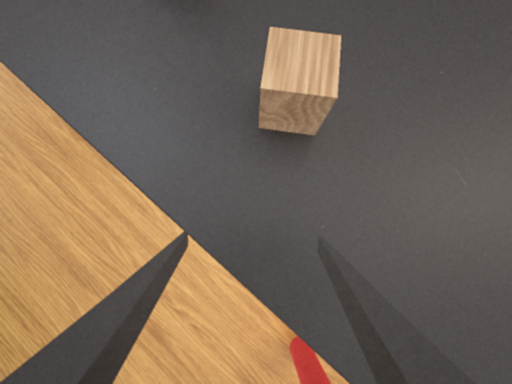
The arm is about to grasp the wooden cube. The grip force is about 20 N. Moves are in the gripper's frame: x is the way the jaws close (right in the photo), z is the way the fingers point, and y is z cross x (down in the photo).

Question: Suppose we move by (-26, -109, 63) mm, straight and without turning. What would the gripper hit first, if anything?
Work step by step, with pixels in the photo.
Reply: Path of the gripper's tip: (253, 240) to (228, 80)
Height above the table: 35 mm to 35 mm
After 102 mm, a finger hits the wooden cube at (292, 104).
Answer: The wooden cube

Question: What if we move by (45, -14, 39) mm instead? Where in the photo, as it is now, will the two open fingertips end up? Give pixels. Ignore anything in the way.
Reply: (255, 201) and (360, 206)

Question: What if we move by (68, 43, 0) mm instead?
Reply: (282, 292) and (401, 296)
